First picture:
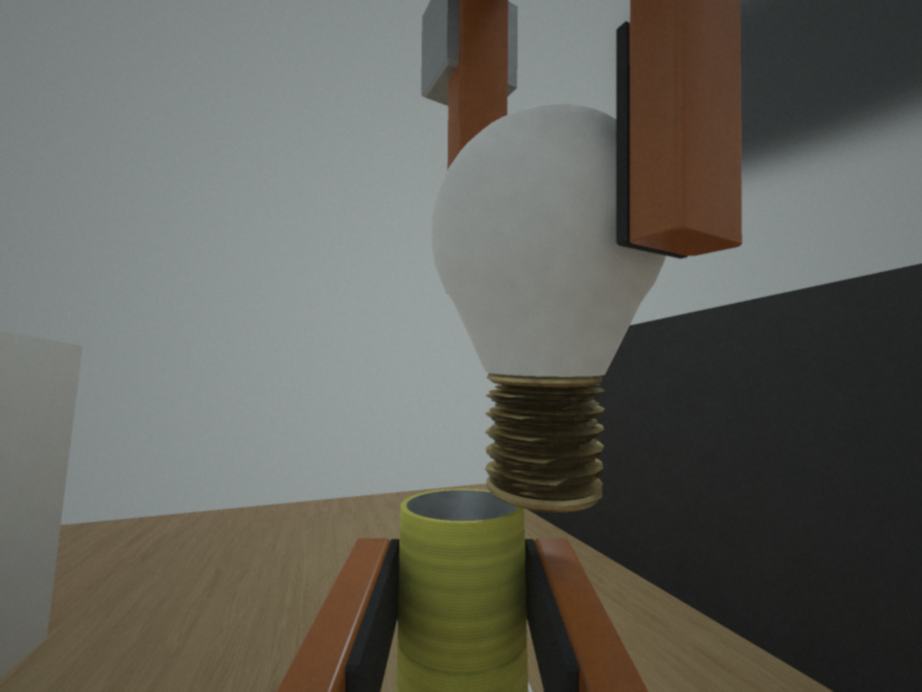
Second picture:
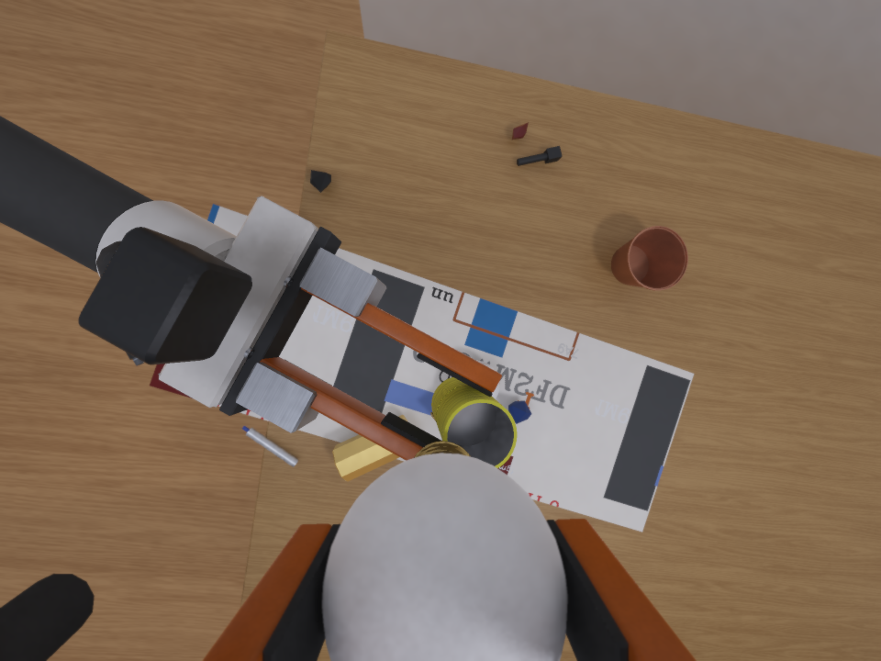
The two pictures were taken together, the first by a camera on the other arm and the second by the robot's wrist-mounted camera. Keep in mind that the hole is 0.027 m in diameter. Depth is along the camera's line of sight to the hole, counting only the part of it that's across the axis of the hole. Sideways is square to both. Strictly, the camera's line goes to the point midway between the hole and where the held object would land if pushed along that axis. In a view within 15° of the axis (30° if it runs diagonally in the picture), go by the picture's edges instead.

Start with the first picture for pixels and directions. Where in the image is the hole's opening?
[462, 503]

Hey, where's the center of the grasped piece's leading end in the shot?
[542, 489]

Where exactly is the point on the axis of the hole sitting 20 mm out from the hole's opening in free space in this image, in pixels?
[462, 419]

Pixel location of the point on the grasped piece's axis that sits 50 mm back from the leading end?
[543, 265]

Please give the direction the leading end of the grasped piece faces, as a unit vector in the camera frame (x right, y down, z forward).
[-0.01, 1.00, -0.02]

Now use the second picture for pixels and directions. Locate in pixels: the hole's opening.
[480, 436]

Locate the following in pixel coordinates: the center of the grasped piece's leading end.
[442, 473]

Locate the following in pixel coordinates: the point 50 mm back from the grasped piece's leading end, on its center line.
[444, 557]

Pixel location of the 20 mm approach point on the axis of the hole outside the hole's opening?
[494, 456]

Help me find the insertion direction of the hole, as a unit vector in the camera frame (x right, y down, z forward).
[-0.12, -0.04, 0.99]

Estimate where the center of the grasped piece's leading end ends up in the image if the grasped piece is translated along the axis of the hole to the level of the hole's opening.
[441, 468]

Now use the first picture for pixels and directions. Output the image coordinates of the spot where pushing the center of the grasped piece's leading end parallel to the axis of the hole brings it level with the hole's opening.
[543, 513]

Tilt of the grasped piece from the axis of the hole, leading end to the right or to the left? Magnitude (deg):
left, 1 degree

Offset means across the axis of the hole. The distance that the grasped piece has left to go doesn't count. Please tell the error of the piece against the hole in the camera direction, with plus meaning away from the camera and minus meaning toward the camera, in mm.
-6.5 mm

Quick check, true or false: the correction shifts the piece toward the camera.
False

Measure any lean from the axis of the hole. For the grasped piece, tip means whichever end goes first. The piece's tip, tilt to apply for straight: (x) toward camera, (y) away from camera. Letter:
x

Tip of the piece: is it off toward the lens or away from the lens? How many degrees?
Away from the lens, 7°

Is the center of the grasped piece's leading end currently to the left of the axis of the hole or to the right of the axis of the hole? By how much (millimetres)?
right, 18.6 mm

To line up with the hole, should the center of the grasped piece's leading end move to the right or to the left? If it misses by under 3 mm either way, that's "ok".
left
